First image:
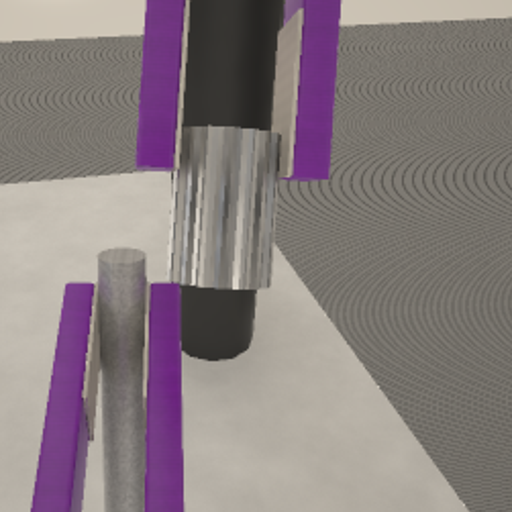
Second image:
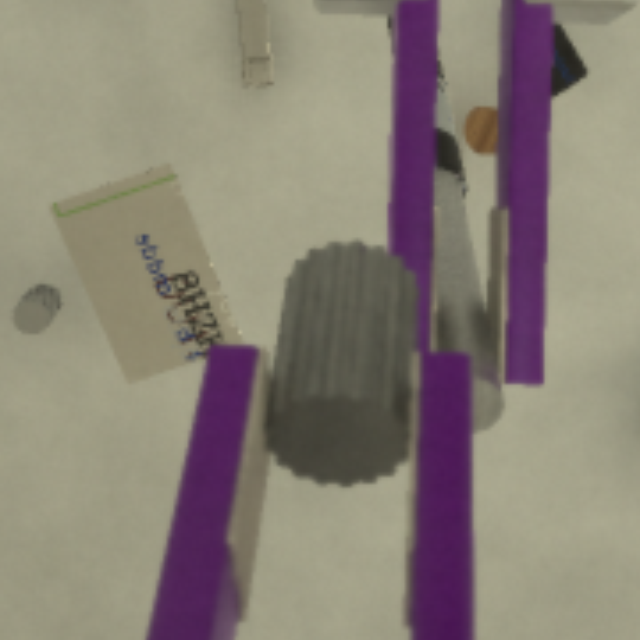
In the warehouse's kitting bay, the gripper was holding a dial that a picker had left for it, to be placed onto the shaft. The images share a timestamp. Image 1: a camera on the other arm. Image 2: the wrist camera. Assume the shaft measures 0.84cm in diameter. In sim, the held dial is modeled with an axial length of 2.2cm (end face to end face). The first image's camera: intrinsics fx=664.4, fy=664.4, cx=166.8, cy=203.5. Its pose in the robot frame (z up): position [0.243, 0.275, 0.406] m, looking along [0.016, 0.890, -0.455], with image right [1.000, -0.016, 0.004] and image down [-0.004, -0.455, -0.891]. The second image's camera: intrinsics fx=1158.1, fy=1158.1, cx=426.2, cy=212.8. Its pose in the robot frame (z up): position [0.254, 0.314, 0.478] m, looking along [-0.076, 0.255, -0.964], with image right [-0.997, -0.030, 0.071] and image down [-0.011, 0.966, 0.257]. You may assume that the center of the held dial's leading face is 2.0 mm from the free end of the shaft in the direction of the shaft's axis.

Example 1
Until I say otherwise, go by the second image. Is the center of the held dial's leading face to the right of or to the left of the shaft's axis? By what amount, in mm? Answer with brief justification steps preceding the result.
Leading end at [352, 288], shaft at [471, 406]
Gap along the axis ≈ 2.0 mm
Pushed straight on, it lands at [352, 279]
Its miss has a component of 105.9 px to the left
Scale that way ≈ 8.28 px/mm
Offset = 105.9 / 8.28 = 12.8 mm
Final answer: 12.8 mm left

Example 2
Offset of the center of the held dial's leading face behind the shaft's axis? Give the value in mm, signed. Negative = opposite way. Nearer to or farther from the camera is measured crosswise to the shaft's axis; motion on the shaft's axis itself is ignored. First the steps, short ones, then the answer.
The second image: leading end at [352, 288], shaft at [471, 406]
The first image: leading end at [218, 282], shaft at [121, 255]
Let g be the gap along the axis, d the offset away from the second image's camera, and s the offset to the right in the second image
s ≈ -12.8 mm
In the second image it looks -15.3 mm out along the axis: 0.61 g + 0.79 d + 0.06 s = -15.3
In the first image it looks -4.2 mm out along the axis: 0.95 g + 0.32 d - 0.02 s = -4.2
Solving: g = 2.0 mm, d = -20.0 mm
Final answer: -20.0

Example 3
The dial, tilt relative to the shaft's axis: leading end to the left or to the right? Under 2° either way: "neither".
right

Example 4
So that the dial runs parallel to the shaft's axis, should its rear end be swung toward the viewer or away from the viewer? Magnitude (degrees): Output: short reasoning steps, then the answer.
If it were straight, the dial would be seen about 31° from end-on
It's seen about 45° from end-on
Its rear end leans 45 - 31 = 14° away from the viewer, so its leading end points toward the viewer
Final answer: 14° toward
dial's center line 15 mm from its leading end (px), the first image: [225, 179]
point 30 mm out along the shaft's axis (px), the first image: [118, 79]
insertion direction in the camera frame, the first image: [0.00, 0.97, 0.25]
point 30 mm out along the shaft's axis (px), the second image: [499, 586]
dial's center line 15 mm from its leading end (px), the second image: [343, 389]
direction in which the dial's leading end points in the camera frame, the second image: [0.02, -0.66, 0.75]
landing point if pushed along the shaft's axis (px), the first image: [218, 295]
